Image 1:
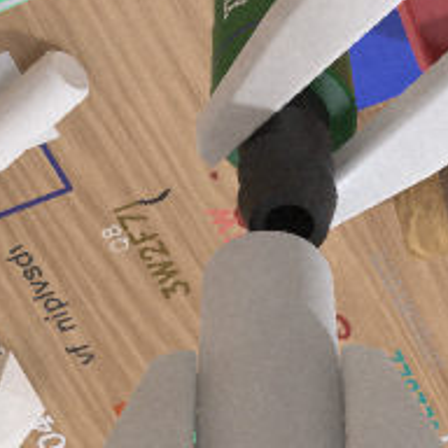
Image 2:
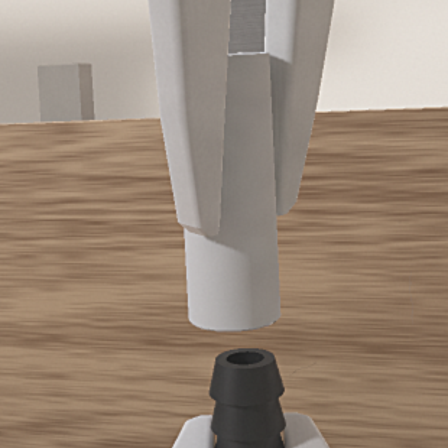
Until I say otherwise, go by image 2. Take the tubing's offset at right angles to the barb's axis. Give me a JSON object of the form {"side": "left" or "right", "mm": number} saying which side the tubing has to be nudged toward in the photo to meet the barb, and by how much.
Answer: {"side": "right", "mm": 1.2}
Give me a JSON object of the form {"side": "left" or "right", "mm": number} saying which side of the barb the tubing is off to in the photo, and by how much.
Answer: {"side": "left", "mm": 1.2}
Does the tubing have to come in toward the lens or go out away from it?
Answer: in
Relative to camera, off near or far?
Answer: Far
